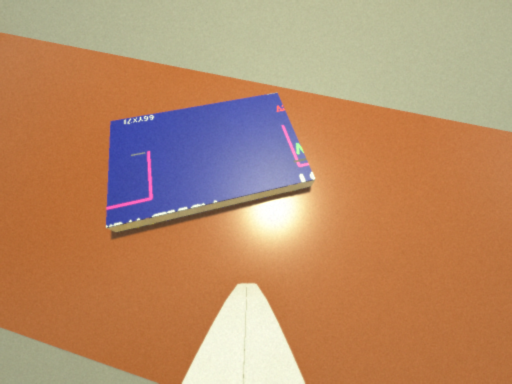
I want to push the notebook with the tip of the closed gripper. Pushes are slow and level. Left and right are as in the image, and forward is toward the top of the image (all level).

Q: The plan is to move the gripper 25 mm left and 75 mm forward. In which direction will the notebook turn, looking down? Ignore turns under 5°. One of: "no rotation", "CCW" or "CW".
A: no rotation
